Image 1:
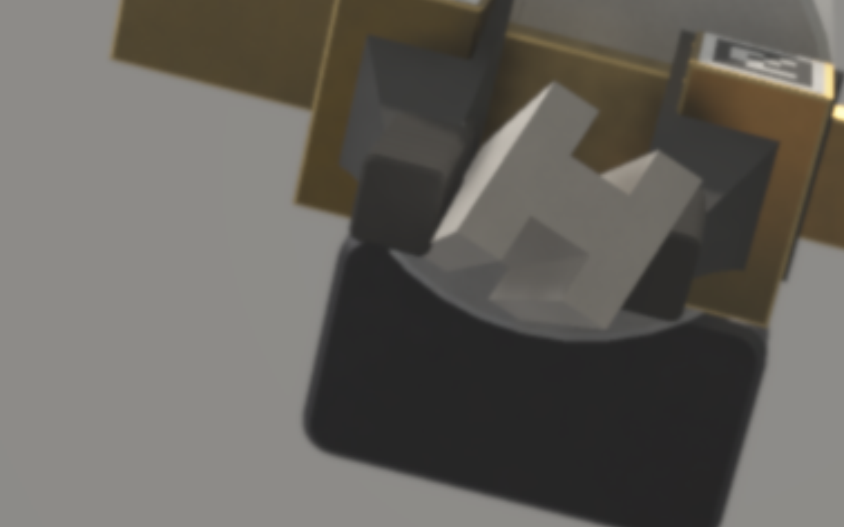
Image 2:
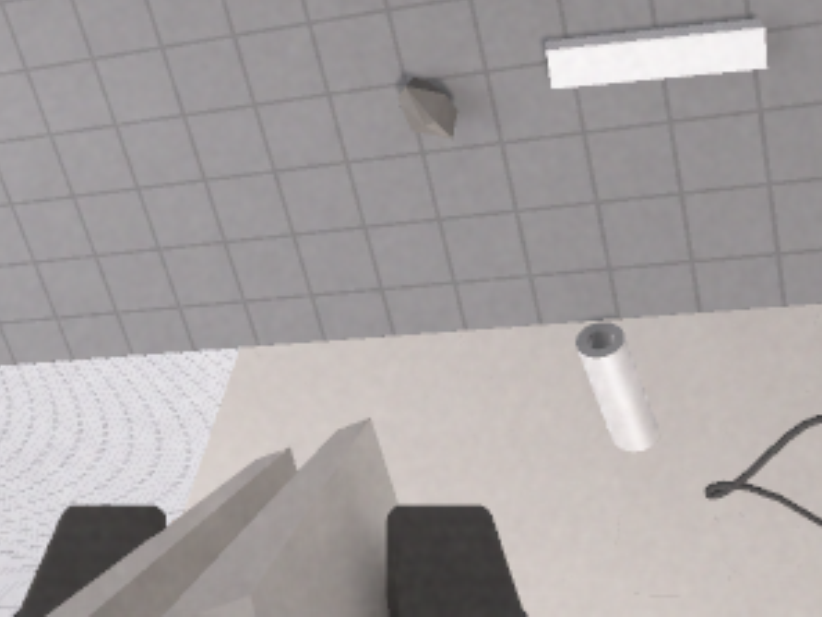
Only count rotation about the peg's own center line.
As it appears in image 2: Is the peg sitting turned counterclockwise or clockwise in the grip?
Counterclockwise
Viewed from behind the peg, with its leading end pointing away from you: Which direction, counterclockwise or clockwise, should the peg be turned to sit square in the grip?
Clockwise
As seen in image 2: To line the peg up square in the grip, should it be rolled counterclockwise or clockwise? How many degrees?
Clockwise, 18 deg
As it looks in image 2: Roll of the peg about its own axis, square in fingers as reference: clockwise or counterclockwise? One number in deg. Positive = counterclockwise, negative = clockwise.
18
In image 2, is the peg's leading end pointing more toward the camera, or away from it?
Away
